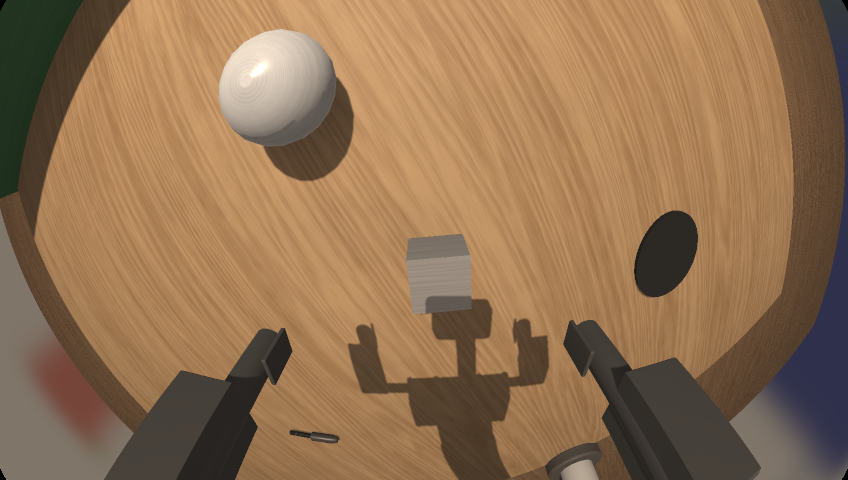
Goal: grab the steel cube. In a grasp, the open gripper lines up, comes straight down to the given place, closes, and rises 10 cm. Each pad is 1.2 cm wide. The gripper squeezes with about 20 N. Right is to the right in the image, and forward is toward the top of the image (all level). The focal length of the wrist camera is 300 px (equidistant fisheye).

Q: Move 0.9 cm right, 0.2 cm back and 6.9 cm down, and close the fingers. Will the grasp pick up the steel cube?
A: No
